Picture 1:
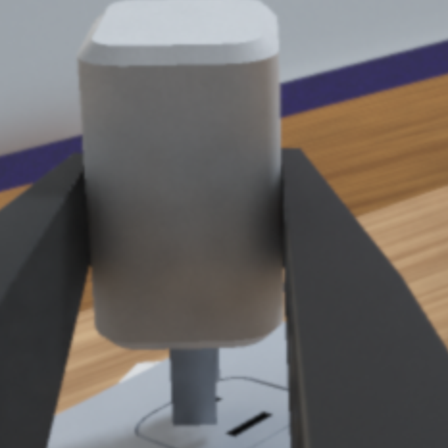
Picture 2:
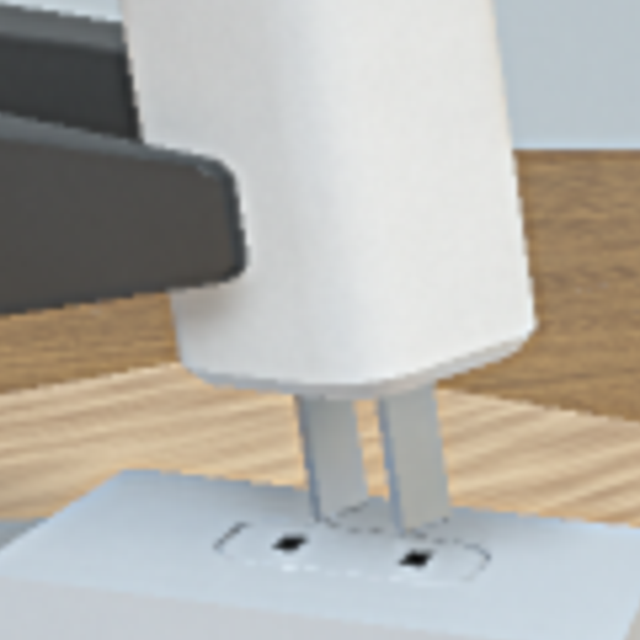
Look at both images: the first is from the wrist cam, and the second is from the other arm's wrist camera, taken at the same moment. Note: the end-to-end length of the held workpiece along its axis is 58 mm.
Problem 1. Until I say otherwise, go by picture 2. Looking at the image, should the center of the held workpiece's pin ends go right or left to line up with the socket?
left
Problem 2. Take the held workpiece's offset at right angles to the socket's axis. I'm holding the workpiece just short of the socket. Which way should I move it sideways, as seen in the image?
Left.
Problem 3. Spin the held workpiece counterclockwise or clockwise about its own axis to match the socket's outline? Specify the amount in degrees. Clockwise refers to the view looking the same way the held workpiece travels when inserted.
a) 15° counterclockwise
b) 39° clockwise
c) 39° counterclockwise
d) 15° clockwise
c
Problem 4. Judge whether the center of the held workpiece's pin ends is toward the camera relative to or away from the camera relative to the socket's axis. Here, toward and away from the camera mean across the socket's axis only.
away
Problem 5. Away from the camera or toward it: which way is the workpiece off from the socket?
away
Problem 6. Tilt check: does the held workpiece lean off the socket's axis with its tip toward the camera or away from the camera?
away
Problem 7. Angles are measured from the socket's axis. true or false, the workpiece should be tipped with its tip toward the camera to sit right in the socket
true
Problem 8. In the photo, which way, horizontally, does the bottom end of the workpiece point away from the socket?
Right
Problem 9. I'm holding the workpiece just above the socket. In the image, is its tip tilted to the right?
Yes
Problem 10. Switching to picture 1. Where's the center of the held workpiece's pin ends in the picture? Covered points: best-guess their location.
(197, 401)
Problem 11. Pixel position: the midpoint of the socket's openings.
(223, 415)
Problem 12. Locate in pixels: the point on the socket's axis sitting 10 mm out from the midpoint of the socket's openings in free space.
(207, 353)
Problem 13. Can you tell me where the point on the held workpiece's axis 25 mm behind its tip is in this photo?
(190, 244)
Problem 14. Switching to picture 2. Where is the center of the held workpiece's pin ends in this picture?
(382, 519)
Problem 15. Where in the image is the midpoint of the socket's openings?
(353, 551)
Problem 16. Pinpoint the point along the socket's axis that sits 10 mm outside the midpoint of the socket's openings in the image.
(361, 452)
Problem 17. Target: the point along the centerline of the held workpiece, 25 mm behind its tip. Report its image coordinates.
(345, 274)
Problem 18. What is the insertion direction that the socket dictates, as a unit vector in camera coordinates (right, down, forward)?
[-0.08, 0.97, 0.23]
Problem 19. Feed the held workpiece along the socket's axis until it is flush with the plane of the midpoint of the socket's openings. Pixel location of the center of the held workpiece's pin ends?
(379, 548)
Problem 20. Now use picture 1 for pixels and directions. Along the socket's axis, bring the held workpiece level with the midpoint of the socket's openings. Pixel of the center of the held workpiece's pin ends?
(202, 420)
